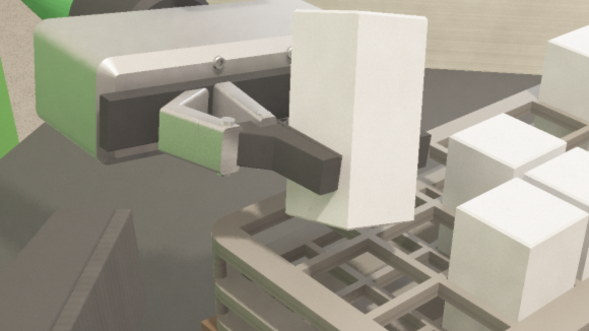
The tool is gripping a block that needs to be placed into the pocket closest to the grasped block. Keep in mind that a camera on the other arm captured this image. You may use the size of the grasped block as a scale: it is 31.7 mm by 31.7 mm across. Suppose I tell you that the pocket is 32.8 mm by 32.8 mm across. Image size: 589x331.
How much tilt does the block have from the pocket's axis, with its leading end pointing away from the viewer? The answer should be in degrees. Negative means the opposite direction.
-21.9
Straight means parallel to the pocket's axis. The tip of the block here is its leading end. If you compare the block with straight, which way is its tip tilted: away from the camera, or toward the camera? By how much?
Toward the camera, 21.9 degrees
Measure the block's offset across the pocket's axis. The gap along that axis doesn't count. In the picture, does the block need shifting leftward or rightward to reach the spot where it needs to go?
It needs shifting rightward.
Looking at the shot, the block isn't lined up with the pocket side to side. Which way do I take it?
Right
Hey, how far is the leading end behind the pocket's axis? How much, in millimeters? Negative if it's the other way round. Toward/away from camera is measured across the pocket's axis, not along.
7.5
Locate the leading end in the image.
(349, 218)
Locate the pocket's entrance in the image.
(366, 274)
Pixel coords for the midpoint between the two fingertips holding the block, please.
(377, 163)
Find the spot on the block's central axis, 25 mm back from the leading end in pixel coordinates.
(353, 147)
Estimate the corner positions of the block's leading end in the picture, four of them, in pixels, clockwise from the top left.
(288, 215), (351, 208), (410, 222), (347, 230)
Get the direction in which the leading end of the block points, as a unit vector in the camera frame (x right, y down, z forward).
[-0.06, 0.97, 0.23]
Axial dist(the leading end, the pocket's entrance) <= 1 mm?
No
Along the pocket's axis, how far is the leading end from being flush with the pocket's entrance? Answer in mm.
18.1 mm
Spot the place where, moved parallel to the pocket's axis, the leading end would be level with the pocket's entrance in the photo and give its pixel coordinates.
(347, 261)
